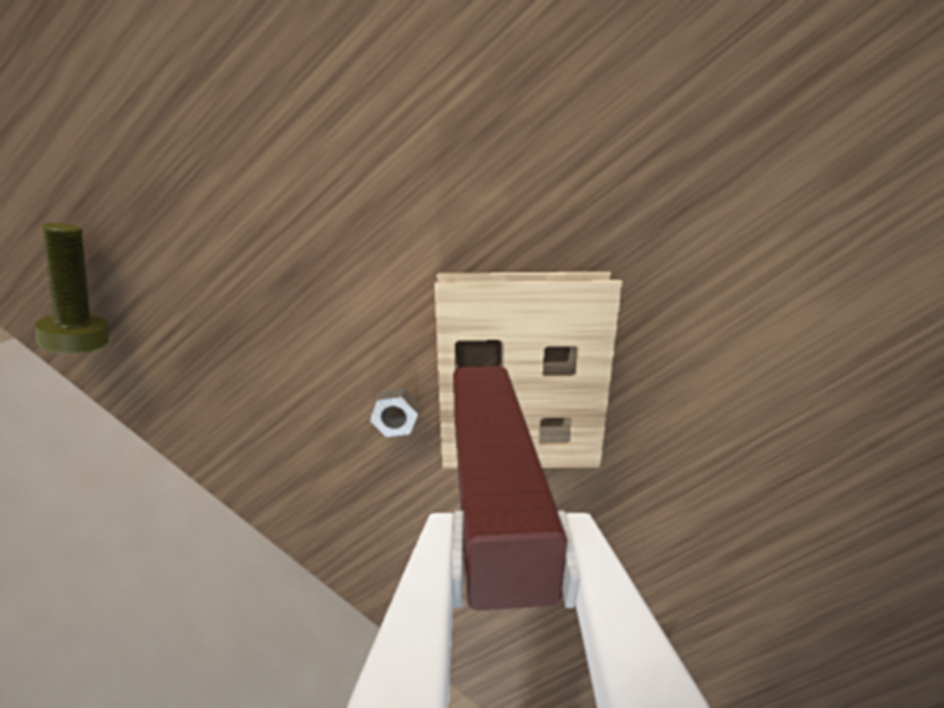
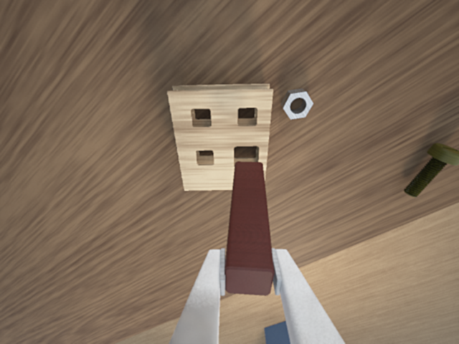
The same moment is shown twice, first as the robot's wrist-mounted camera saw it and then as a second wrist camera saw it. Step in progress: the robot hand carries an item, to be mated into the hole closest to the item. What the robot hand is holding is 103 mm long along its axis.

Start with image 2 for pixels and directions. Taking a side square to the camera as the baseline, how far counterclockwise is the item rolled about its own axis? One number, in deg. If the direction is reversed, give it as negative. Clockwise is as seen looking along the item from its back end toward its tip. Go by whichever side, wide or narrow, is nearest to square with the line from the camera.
-2
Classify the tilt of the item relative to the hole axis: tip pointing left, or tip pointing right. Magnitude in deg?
4 degrees right
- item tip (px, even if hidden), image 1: (480, 391)
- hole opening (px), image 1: (479, 362)
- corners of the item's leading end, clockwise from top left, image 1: (454, 368), (505, 367), (504, 412), (455, 413)
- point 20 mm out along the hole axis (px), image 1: (479, 379)
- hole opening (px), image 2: (246, 157)
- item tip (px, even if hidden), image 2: (248, 172)
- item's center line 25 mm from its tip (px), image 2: (248, 190)
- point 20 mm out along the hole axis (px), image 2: (247, 167)
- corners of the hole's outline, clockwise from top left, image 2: (233, 146), (259, 145), (258, 167), (233, 168)
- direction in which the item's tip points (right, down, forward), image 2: [0.07, -0.56, 0.82]
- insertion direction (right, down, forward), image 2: [0.00, -0.56, 0.83]
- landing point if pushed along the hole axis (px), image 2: (246, 156)
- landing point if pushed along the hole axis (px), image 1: (479, 364)
